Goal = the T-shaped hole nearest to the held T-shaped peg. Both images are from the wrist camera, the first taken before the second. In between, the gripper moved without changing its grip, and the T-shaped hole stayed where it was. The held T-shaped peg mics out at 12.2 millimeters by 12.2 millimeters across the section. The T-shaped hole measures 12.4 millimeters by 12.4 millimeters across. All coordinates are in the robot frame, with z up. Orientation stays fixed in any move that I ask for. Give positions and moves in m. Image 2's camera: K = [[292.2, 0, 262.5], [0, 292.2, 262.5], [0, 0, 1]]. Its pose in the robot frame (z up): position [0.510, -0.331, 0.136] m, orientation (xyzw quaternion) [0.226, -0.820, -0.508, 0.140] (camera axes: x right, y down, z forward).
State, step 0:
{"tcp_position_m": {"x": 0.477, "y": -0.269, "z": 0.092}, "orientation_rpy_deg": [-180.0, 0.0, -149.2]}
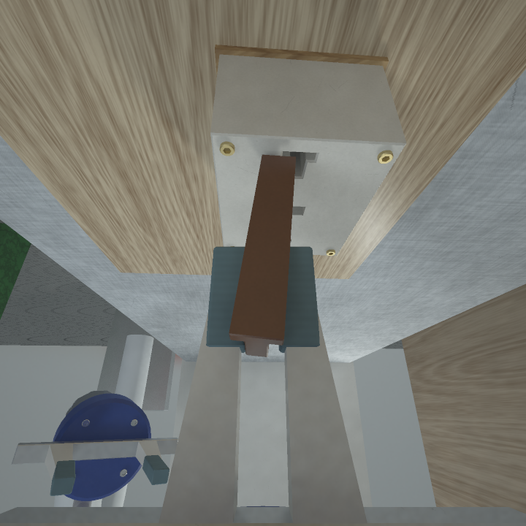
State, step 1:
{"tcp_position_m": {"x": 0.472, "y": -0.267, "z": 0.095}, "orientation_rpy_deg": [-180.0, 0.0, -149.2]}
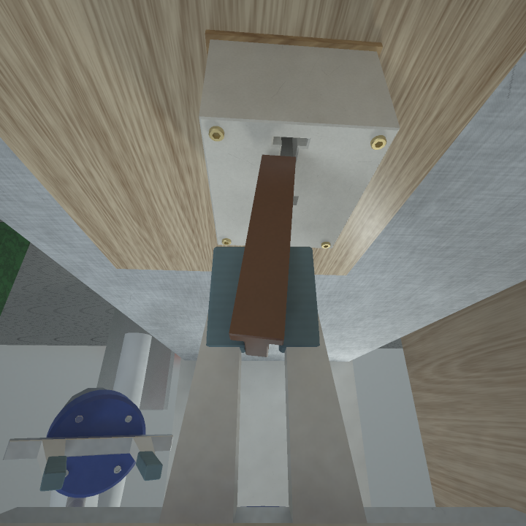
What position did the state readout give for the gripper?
{"x": 0.472, "y": -0.267, "z": 0.095}
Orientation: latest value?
[-180.0, 0.0, -149.2]
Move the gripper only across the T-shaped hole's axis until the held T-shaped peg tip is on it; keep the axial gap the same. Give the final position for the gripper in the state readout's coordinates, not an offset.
{"x": 0.470, "y": -0.271, "z": 0.095}
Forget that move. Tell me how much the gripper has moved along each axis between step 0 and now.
{"x": -0.005, "y": 0.002, "z": 0.003}
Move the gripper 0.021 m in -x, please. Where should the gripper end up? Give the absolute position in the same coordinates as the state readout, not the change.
{"x": 0.451, "y": -0.267, "z": 0.095}
